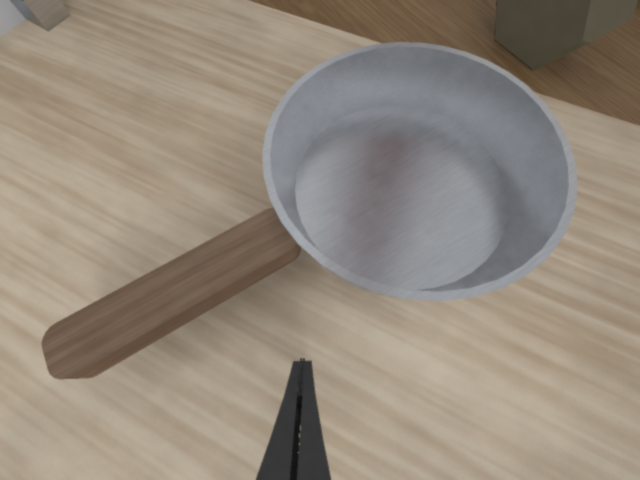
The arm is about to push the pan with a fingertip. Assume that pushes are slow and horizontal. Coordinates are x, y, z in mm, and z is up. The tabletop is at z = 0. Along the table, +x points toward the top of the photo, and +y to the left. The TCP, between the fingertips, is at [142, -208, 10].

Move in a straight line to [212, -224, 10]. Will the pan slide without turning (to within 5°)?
No.

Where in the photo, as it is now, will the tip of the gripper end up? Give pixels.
[339, 219]

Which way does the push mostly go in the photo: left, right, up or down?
up

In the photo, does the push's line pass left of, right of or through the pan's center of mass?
Left of it

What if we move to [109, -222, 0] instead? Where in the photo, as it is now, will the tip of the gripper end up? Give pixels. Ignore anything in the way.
[338, 457]

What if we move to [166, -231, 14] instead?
[356, 310]

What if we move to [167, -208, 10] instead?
[304, 311]
